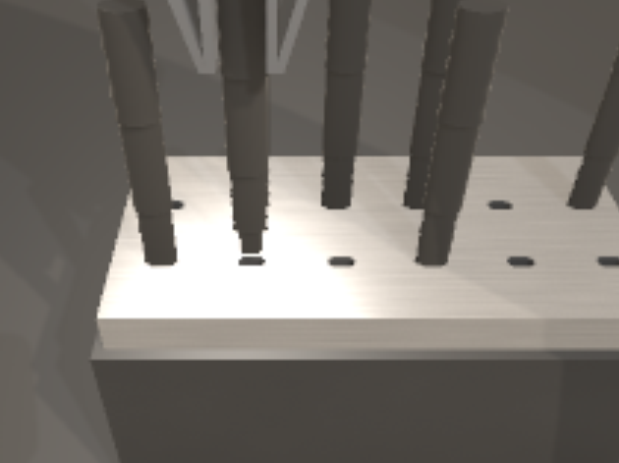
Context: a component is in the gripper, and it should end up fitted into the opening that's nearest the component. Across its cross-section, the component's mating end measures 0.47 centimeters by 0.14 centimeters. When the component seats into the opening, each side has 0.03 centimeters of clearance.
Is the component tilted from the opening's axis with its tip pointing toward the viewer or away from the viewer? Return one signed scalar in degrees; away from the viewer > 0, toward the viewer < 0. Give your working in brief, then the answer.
If it were straight, the component would be seen about 40° from end-on
It's seen about 40° from end-on
Its top leans 40 - 40 = 0°
So: 0

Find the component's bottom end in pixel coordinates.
[251, 252]

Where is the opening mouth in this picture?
[251, 261]

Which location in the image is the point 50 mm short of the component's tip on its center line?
[243, 54]

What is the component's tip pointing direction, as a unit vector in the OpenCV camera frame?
[0.00, 0.82, 0.58]

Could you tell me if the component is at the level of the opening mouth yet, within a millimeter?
No

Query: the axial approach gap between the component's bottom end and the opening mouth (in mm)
3.0 mm

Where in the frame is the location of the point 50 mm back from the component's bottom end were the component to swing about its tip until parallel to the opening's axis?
[243, 54]

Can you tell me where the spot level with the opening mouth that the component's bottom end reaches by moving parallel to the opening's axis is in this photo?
[251, 261]
